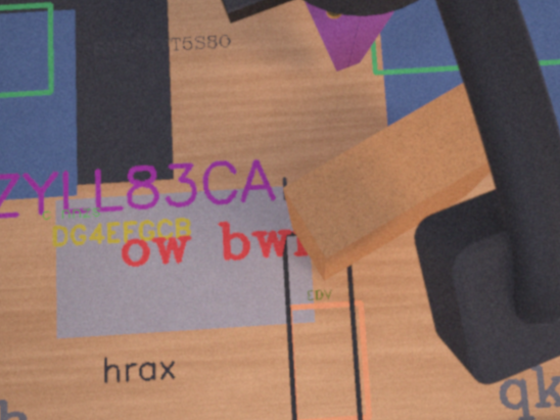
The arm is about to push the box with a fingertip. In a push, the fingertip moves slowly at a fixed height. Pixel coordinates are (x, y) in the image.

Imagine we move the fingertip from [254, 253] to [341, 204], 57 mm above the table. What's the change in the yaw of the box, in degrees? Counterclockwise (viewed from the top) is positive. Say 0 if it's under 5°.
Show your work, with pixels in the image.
In the image, it goes mostly right.
The center of mass is at [389, 192]. Projected to the push's height, it's at [397, 173].
The push's line passes through the center of mass.
Pushing right, through the center of mass, slides it with almost no turn.
Answer: 0
